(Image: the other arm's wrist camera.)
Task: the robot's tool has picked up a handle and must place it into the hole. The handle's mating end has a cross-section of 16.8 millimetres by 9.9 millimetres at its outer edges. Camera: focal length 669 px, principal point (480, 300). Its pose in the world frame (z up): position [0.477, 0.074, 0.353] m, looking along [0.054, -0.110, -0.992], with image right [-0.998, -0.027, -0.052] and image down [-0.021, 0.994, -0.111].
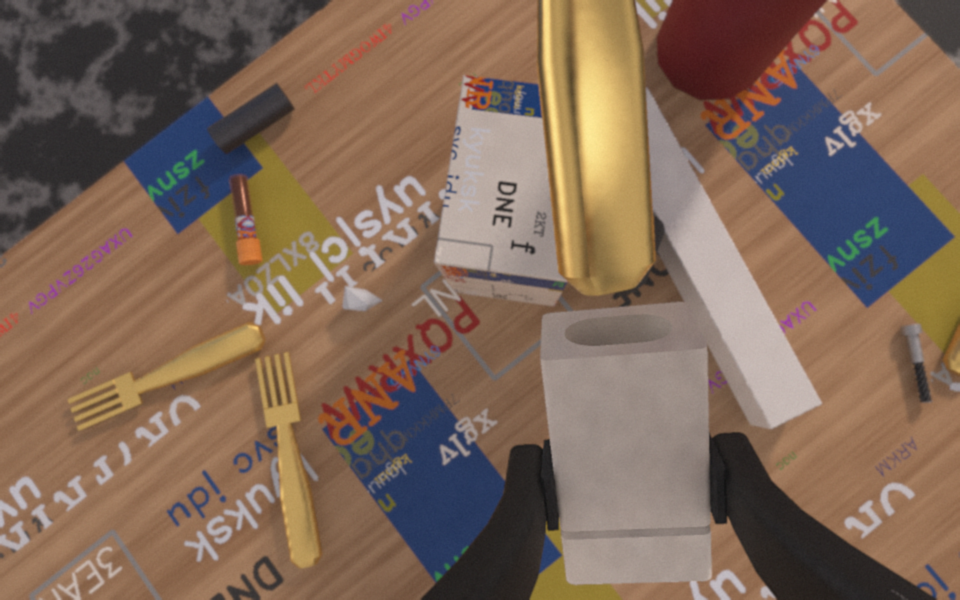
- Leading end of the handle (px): (608, 287)
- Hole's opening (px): (617, 329)
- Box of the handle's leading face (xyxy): [579, 279, 637, 295]
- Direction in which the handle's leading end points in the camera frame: [0.13, 0.94, 0.31]
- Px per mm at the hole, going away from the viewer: 2.3
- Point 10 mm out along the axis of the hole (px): (614, 277)
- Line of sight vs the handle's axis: 72°
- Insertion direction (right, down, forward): [0.14, 0.93, 0.35]
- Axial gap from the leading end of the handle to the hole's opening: 9.6 mm
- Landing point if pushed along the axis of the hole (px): (612, 338)
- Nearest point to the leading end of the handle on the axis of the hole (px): (614, 279)
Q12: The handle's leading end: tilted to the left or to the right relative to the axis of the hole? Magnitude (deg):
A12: 0°
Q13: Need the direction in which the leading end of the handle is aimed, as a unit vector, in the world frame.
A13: [-0.14, 0.90, -0.42]
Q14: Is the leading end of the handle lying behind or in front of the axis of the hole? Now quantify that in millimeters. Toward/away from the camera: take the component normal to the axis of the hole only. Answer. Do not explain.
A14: In front, 3.6 mm
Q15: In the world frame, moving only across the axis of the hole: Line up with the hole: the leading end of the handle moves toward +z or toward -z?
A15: -z
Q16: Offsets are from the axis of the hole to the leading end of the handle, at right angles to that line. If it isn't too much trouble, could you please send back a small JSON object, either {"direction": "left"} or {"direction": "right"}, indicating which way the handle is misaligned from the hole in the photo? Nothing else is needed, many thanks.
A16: {"direction": "left"}
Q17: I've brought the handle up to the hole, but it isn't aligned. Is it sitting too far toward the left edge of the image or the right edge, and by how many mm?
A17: The left edge, 1.0 mm
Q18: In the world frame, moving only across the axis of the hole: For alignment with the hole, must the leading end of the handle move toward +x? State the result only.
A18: No
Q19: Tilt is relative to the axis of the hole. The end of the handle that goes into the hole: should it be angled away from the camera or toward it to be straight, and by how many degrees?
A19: Away from the camera, 3°
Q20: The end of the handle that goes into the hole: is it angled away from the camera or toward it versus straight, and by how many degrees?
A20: Toward the camera, 3°
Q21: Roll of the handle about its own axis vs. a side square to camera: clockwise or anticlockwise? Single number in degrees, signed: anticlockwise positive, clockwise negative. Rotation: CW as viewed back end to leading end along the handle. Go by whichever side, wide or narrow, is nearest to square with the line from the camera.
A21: 23
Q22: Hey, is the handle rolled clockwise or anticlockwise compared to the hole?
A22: Anticlockwise
